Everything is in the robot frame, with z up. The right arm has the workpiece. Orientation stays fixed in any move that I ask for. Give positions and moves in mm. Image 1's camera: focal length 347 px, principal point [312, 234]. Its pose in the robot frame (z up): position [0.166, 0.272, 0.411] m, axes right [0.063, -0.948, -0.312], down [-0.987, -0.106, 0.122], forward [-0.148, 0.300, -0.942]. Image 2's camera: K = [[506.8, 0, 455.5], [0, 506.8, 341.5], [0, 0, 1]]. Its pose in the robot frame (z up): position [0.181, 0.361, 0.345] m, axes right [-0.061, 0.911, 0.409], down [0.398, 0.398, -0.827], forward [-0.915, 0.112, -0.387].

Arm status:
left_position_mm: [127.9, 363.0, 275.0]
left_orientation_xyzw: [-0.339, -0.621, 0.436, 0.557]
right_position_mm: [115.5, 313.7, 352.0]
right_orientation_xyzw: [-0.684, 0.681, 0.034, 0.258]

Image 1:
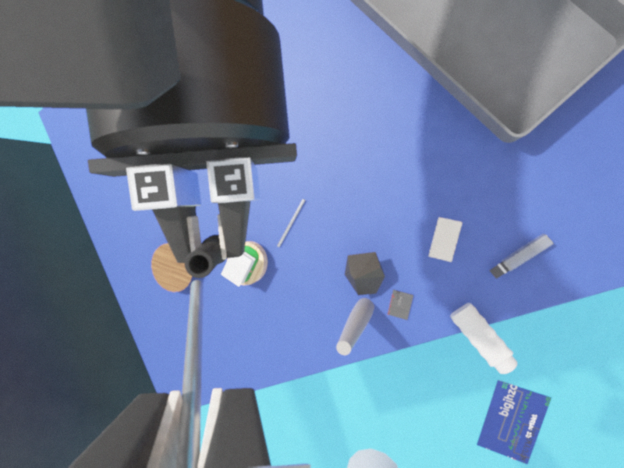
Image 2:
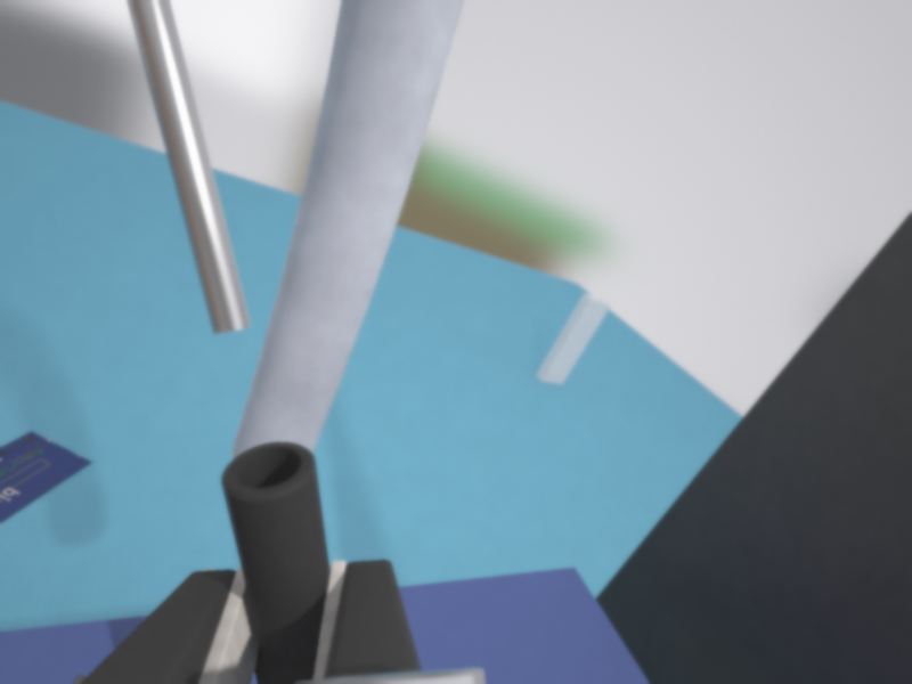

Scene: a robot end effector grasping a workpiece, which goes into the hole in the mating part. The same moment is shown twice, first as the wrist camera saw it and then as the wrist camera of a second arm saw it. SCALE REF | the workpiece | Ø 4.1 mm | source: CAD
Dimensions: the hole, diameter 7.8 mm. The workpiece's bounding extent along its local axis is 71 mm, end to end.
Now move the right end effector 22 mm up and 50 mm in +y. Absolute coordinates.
[115.5, 363.7, 374.0]

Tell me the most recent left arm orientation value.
[-0.339, -0.621, 0.436, 0.557]
